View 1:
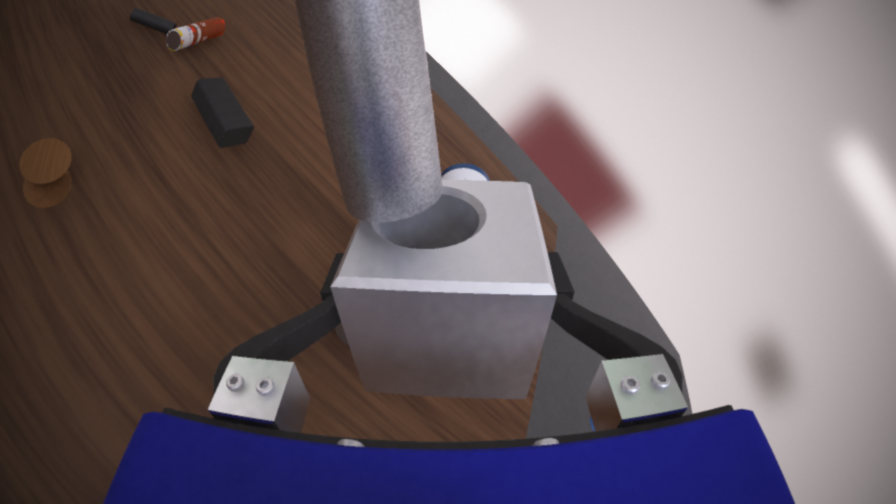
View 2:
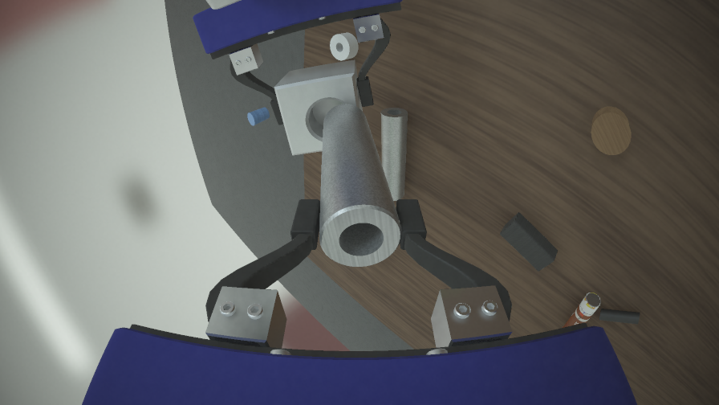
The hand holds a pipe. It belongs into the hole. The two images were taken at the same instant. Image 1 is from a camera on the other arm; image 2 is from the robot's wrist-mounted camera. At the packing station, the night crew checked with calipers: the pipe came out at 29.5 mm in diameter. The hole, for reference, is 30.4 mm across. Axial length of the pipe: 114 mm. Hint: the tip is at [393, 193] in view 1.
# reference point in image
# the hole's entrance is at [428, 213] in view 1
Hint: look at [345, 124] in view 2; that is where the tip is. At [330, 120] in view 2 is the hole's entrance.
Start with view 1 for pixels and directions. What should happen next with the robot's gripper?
Swing the pipe's back end 5 deg right, pivoting on its tip. Move the pipe 10.0 mm right and 4.1 mm toward the camera. Then slide it straight in.
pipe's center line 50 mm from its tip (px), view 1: [361, 23]
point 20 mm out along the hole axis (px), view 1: [425, 151]
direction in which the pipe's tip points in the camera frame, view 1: [0.10, 0.77, 0.64]
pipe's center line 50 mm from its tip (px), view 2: [349, 157]
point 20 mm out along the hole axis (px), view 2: [327, 132]
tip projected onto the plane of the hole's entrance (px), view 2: [345, 121]
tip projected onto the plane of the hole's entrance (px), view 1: [394, 208]
